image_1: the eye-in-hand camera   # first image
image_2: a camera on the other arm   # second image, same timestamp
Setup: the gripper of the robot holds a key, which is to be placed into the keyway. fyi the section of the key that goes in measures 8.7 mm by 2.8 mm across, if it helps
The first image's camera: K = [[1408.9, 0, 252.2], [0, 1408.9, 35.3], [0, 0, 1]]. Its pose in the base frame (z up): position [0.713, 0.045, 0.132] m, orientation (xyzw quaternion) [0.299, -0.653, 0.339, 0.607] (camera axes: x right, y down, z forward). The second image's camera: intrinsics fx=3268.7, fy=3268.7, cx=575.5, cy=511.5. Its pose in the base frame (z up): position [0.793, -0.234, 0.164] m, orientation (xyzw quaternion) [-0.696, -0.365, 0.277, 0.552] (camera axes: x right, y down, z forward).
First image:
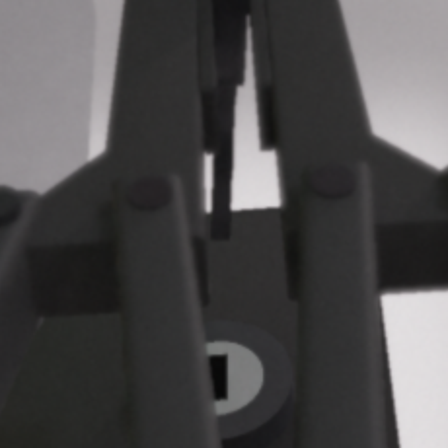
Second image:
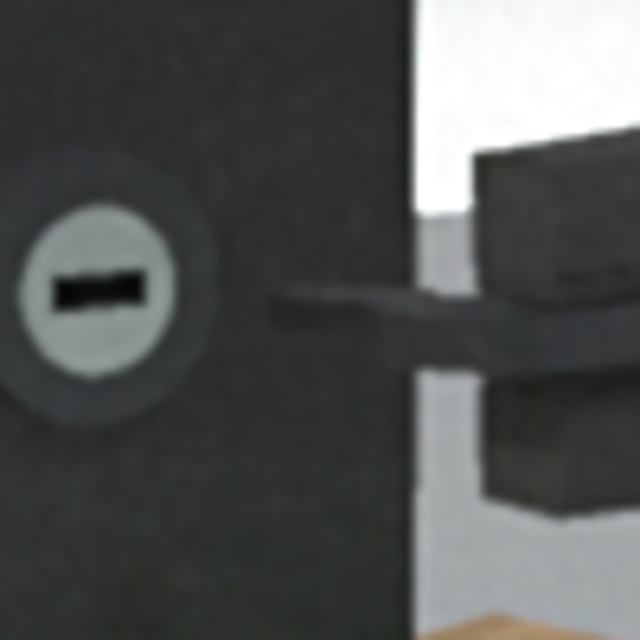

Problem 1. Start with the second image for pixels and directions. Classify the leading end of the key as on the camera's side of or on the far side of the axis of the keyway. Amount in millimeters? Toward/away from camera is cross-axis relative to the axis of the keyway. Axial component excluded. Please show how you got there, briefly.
The second image: tip at [301, 305], keyway at [99, 290]
The first image: tip at [220, 234], keyway at [217, 377]
Let g be the gap along the axis, d the offset away from the second image's camera, and s the offset downward in the second image
s ≈ -3.8 mm
In the second image it looks 15.6 mm out along the axis: 0.48 g + 0.88 d + 0.01 s = 15.6
In the first image it looks 19.7 mm out along the axis: 0.65 g - 0.68 d + 0.34 s = 19.7
Solving: g = 32.4 mm, d = 0.1 mm
Answer: Far side, 0.1 mm
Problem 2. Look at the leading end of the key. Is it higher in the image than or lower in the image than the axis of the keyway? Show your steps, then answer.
Tip at [301, 305], keyway at [99, 290]
Gap along the axis ≈ 32.4 mm
Pushed straight in, it lands at [111, 248]
Its miss has a component of 43.9 px up in the image
Scale that way ≈ 11.4 px/mm
Offset = 43.9 / 11.4 = 3.9 mm
Answer: Higher
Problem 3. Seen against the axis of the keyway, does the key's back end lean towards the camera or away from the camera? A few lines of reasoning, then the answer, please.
If it were straight, the key would be seen about 32° from end-on
It's seen about 26° from end-on
Its back end leans 32 - 26 = 6° towards the camera, so its tip points away from the camera
Answer: Towards
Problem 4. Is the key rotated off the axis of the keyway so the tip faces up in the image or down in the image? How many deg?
Down, 5 degrees
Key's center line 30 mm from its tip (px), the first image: [226, 60]
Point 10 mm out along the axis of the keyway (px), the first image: [210, 334]
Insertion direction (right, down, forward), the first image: [0.08, 0.80, 0.59]
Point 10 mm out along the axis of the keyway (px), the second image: [153, 308]
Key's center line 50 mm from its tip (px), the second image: [629, 330]
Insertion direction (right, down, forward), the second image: [-0.58, -0.20, 0.79]
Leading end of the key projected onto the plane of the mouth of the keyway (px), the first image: [240, 382]
